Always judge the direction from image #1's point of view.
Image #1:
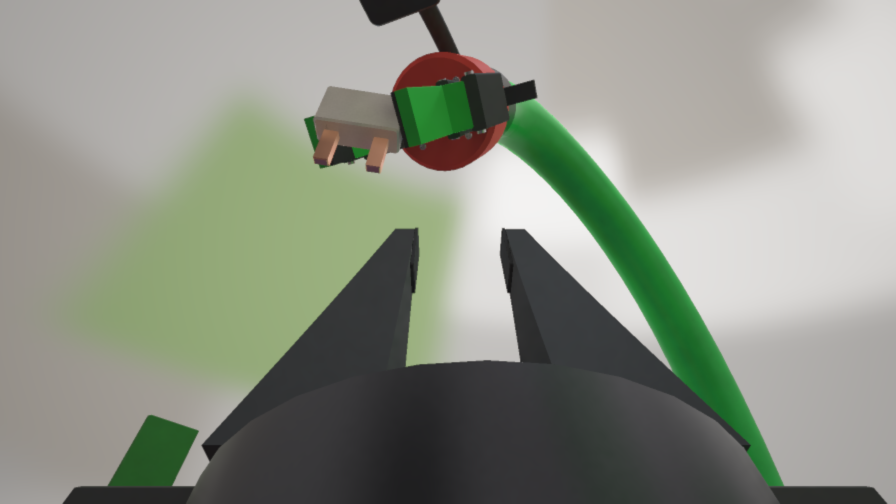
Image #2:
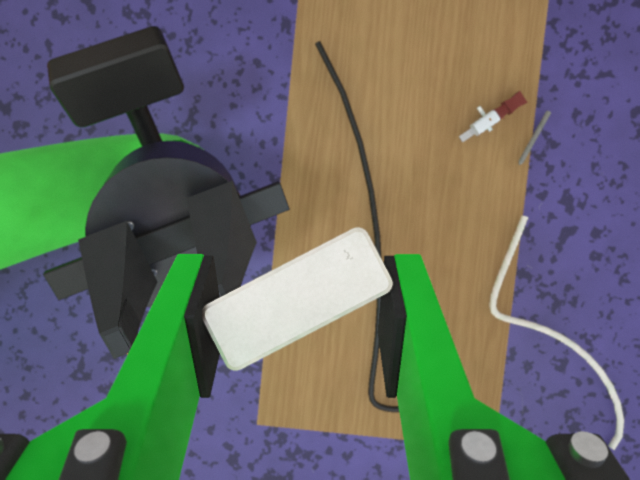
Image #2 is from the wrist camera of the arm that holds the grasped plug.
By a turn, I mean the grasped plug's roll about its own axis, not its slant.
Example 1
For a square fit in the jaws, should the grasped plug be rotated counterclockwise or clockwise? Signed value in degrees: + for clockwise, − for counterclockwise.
-27
